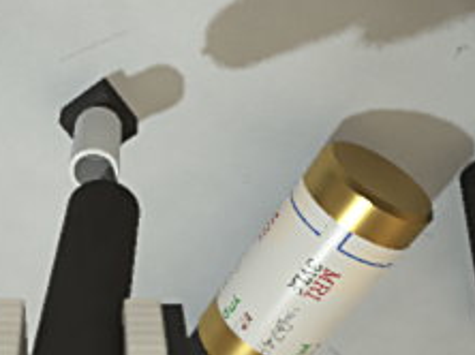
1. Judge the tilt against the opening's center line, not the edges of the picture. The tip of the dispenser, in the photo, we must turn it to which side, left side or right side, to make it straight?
left
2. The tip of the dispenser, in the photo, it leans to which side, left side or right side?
right
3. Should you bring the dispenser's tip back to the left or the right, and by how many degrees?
The left, 3°
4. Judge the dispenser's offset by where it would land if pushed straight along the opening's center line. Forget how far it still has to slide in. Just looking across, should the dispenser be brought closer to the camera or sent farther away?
farther away
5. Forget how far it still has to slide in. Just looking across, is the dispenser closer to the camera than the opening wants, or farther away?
closer
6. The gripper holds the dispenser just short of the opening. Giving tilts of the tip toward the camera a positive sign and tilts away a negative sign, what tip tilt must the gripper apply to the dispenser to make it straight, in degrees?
-3°
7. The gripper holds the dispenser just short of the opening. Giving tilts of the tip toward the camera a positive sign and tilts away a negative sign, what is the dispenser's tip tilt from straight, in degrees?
+3°
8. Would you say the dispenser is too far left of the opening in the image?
No
